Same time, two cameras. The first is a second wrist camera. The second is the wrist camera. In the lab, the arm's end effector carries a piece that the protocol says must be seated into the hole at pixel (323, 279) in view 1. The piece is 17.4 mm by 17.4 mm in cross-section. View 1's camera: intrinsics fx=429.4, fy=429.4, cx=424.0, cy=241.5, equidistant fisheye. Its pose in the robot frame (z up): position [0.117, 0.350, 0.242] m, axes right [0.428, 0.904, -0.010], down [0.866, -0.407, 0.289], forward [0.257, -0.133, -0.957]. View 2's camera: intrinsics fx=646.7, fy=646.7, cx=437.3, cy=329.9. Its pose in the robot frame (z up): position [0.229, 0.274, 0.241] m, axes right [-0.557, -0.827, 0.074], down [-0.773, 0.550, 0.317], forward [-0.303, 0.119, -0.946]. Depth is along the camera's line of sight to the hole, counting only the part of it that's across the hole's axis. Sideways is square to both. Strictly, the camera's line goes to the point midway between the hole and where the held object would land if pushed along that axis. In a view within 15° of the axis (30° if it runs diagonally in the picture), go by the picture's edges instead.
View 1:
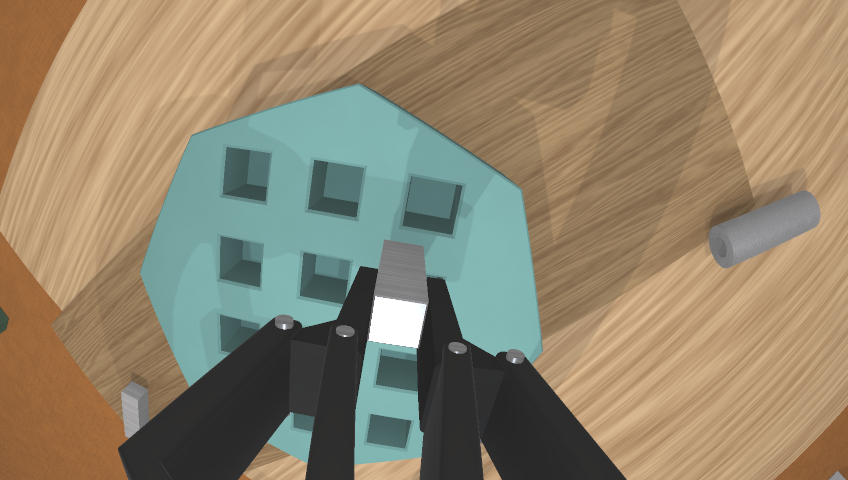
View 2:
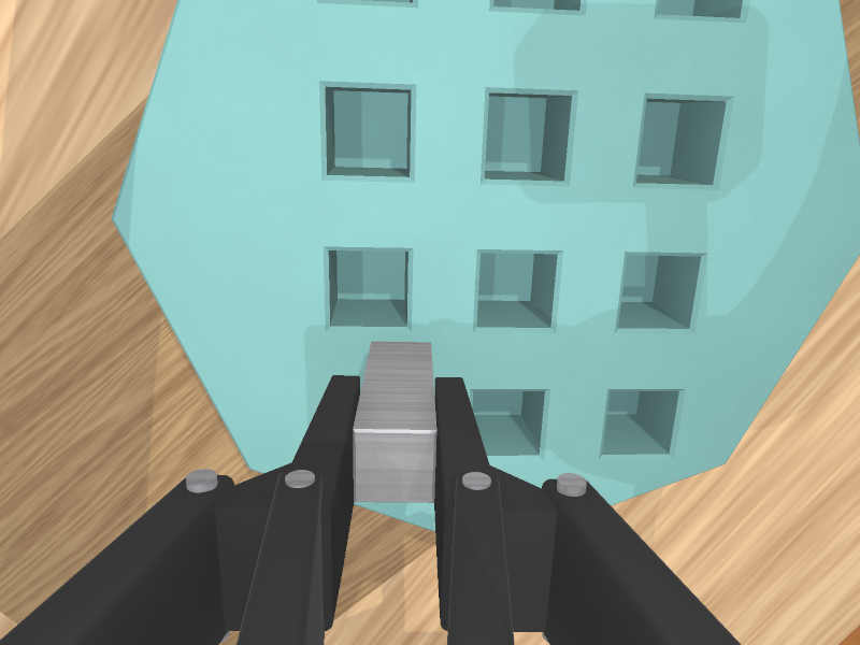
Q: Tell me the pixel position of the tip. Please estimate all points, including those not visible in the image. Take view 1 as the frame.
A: (400, 260)
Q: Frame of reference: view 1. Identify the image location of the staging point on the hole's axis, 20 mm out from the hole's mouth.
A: (313, 296)
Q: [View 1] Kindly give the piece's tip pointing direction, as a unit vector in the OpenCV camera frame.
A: [-0.03, -0.31, 0.95]
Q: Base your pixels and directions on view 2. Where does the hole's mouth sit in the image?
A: (517, 292)
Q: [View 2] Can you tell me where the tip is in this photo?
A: (400, 369)
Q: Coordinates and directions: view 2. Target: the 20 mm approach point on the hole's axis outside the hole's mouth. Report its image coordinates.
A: (531, 311)
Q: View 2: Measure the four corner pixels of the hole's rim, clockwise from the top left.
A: (481, 253), (558, 255), (551, 329), (477, 328)
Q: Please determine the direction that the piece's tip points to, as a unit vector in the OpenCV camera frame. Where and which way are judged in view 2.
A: [-0.03, -0.31, 0.95]
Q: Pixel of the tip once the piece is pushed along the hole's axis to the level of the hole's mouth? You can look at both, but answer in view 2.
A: (400, 355)
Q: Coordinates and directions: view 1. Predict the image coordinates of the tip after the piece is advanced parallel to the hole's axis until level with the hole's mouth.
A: (402, 252)
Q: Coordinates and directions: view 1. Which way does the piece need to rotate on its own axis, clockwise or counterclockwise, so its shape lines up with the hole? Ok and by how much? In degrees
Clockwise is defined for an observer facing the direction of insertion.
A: 0.0°
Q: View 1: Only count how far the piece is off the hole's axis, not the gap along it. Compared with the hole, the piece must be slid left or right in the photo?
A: Left
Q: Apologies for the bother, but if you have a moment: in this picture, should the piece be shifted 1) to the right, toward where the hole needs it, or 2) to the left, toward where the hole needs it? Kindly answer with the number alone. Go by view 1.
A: 2
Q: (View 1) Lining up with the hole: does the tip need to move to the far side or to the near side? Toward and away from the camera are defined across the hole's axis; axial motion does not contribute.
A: far side
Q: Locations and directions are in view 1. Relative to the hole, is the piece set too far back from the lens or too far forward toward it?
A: Too far forward toward the lens, 28.7 mm.
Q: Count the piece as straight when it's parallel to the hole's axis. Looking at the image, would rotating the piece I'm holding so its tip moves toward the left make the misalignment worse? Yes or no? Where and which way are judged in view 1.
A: Yes
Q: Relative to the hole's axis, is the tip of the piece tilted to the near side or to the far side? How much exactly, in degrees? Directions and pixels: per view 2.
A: 1.4° to the far side
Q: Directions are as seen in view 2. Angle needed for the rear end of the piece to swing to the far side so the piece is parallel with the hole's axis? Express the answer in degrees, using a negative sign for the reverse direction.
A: 1.4
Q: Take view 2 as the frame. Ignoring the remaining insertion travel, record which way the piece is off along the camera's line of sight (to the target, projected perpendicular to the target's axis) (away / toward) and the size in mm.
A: Away, 7.4 mm
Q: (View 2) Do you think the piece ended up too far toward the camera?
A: No
